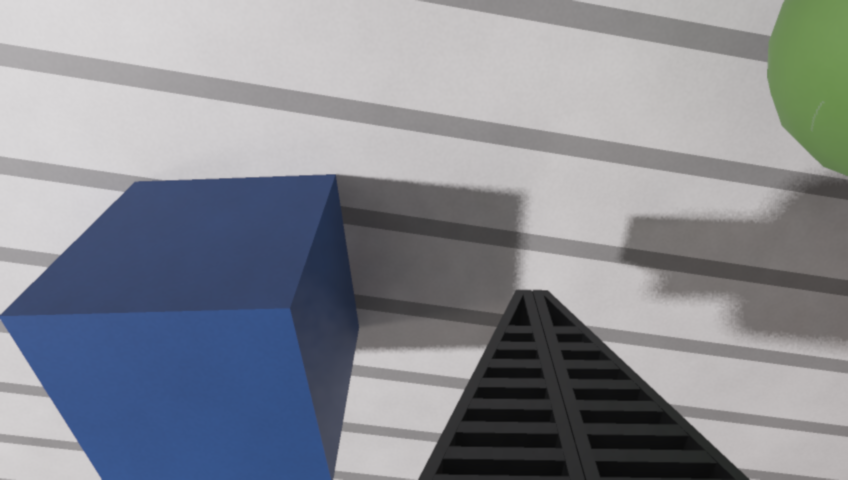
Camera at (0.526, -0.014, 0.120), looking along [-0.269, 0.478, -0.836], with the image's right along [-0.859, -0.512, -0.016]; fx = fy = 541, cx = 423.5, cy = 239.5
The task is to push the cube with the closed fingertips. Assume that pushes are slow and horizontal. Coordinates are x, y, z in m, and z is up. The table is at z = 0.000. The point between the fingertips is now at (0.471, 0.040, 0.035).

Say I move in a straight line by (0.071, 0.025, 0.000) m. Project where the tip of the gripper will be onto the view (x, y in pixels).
(153, 252)

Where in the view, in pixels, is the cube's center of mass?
(227, 323)

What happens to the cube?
It slides, and turns counterclockwise by about 50° (seen from above).

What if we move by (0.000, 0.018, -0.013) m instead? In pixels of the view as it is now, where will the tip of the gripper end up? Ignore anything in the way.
(474, 330)
